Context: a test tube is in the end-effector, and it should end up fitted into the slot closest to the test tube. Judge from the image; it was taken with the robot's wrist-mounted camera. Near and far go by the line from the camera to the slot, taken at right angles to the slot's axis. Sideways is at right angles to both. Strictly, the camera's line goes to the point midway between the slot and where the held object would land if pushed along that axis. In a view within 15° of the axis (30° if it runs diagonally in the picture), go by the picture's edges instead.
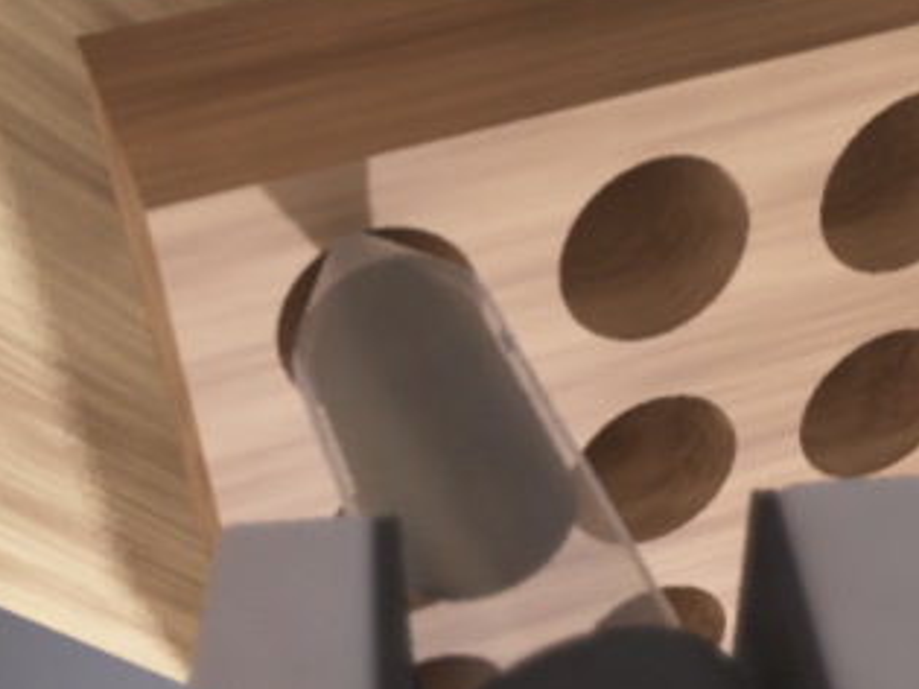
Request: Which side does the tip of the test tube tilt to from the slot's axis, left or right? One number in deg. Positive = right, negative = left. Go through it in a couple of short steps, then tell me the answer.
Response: Tip at (352, 253)
50 mm back along its center line: (552, 676)
If it were straight, that would be at (589, 664)
The difference has a component of 37.9 px left
At about 16.81 px/mm, that's 37.9 / 16.81 = 2.3 mm
Its back end leans asin(2.3 / 50) = 3° that way, so its tip points right
So: 3
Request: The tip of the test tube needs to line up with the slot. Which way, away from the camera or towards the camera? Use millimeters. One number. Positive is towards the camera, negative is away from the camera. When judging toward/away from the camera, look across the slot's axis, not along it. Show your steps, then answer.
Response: Tip at (352, 253), slot at (381, 323)
Gap along the axis ≈ 0.2 mm
Pushed straight in, it lands at (351, 252)
Its miss has a component of 76.7 px towards the camera
Scale that way ≈ 9.92 px/mm
Offset = 76.7 / 9.92 = 7.7 mm
So: -7.7
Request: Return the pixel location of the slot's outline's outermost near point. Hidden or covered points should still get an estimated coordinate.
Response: (335, 243)
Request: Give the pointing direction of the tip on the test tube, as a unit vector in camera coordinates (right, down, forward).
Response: [-0.28, -0.64, 0.71]
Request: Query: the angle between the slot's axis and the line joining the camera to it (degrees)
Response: 36°
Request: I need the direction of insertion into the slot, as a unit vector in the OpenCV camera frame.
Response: [-0.33, -0.63, 0.70]
